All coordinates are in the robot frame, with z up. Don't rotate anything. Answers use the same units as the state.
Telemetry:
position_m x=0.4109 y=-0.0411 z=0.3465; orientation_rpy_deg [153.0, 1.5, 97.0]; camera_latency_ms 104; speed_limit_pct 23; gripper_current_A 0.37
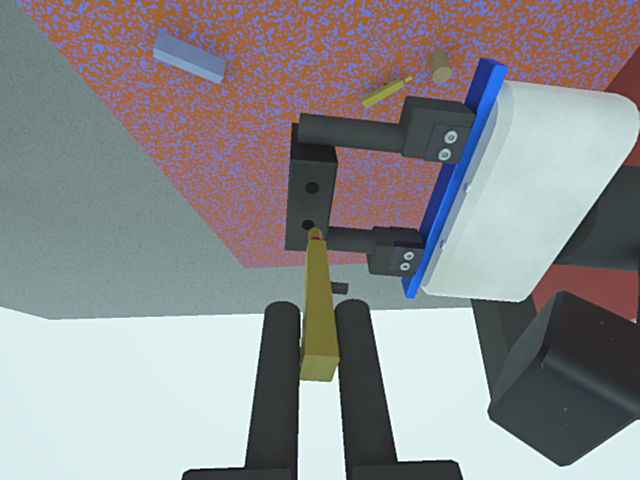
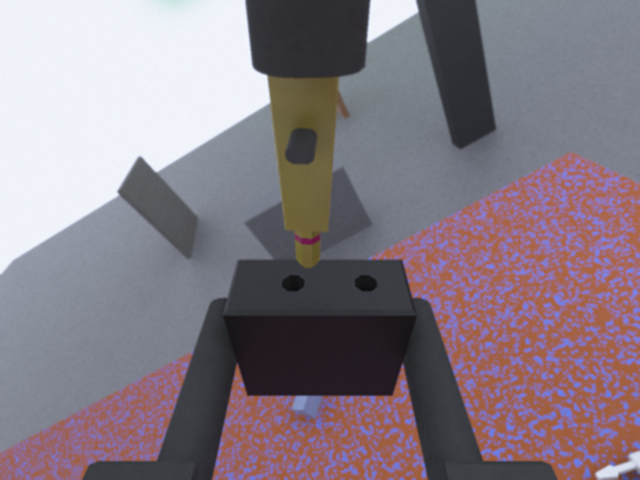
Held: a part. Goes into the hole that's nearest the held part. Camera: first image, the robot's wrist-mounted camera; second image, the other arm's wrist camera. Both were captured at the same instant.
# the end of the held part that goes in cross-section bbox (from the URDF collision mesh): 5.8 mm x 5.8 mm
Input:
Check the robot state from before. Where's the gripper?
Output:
x=0.4109 y=-0.0411 z=0.3465
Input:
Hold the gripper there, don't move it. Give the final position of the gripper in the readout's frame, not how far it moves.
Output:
x=0.4109 y=-0.0411 z=0.3465
